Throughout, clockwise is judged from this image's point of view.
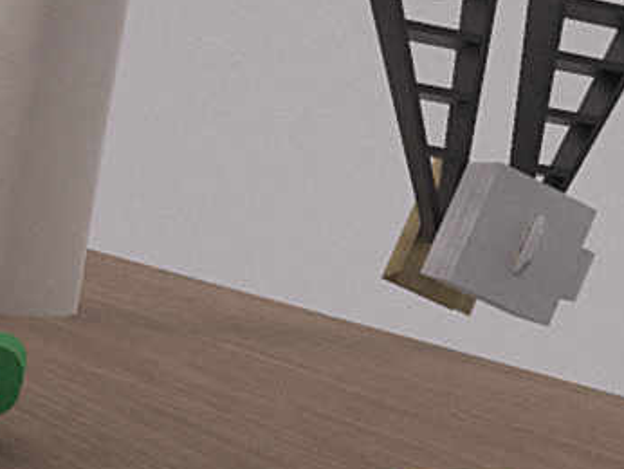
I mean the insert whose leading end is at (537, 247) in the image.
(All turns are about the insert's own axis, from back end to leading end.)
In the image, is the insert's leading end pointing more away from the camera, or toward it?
Toward
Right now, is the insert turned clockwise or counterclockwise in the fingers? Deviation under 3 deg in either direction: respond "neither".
Clockwise
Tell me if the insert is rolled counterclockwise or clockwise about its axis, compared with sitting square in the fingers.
Clockwise
